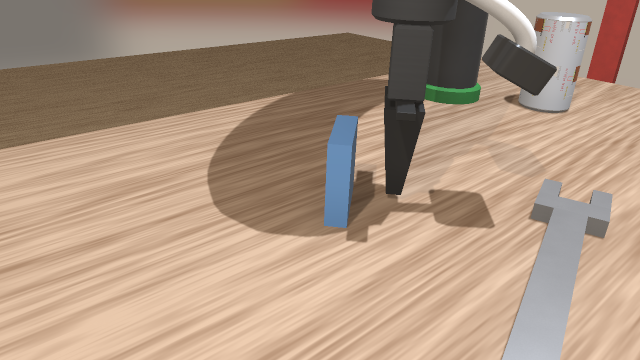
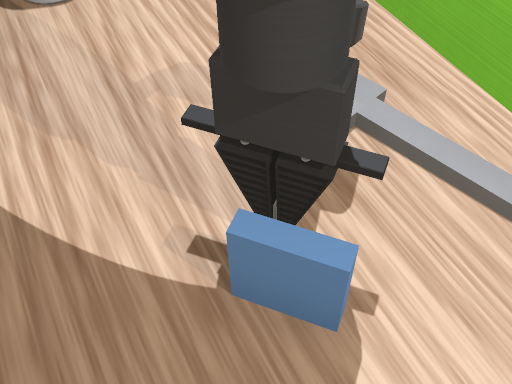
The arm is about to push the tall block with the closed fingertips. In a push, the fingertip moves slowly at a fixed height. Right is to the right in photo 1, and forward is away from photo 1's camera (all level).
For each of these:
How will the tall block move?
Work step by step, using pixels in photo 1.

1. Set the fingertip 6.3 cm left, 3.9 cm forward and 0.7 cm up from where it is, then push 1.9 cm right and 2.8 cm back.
Center of mass: (341, 168)
Path: (318, 163) to (341, 177)
Looking along the push, its line passes 1.7 cm left of the center of mass.
Pushing on the left turns it clockwise.
Answer: It slides, and turns clockwise by about 30° (seen from above).
